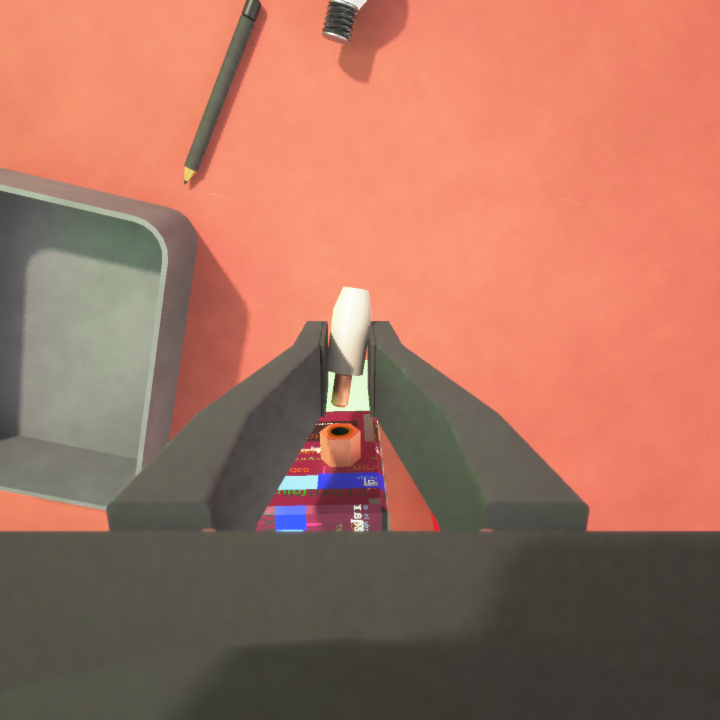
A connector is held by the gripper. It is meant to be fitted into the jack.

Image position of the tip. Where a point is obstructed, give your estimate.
[339, 406]
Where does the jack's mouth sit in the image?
[339, 431]
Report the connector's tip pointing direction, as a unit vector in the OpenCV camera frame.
[-0.14, 0.98, 0.11]
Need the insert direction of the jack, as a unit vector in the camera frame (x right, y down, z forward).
[0.02, 0.94, 0.33]
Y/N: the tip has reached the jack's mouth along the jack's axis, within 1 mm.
No
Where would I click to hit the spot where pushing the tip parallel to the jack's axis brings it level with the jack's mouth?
[340, 431]
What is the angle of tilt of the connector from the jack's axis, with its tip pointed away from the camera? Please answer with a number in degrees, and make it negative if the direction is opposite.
-12
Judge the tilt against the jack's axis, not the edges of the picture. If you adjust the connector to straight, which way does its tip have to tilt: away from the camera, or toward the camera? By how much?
Away from the camera, 12 degrees
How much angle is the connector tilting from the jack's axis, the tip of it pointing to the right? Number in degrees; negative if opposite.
-10
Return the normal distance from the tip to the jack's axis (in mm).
0.3 mm
